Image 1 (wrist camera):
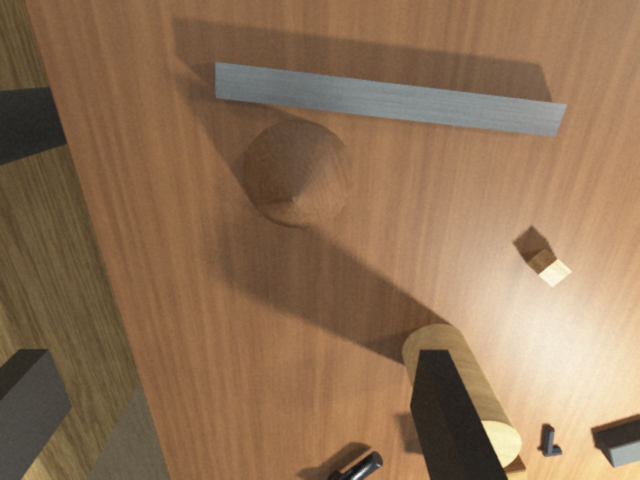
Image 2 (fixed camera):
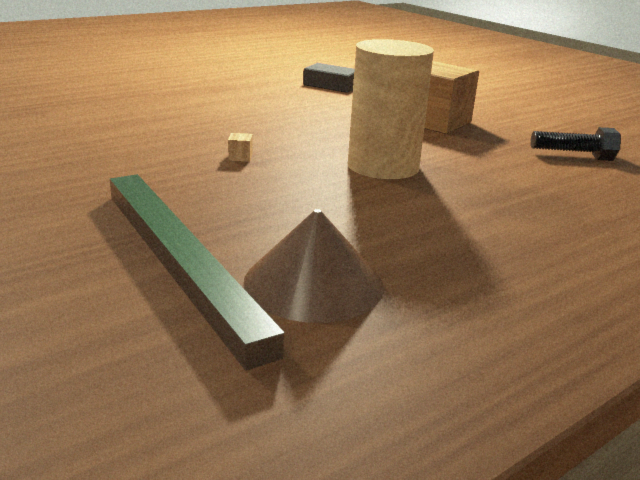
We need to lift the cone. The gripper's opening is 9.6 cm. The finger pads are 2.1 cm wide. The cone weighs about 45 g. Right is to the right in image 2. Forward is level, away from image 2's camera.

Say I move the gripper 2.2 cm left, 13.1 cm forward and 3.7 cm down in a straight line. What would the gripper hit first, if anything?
Nothing
